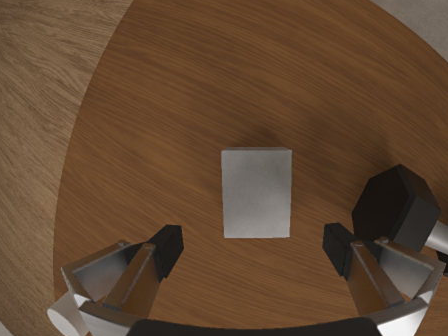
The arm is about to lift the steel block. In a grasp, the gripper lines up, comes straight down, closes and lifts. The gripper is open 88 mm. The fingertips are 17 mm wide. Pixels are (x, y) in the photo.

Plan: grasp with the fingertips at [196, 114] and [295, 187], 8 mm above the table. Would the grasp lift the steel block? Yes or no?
No
